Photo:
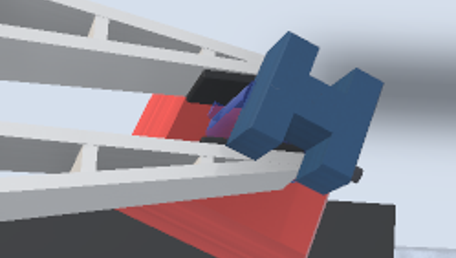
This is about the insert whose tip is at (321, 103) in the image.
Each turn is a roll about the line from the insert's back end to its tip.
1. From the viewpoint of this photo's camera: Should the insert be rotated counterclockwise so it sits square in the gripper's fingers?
yes
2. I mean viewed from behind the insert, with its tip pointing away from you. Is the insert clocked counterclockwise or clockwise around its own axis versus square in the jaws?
counterclockwise
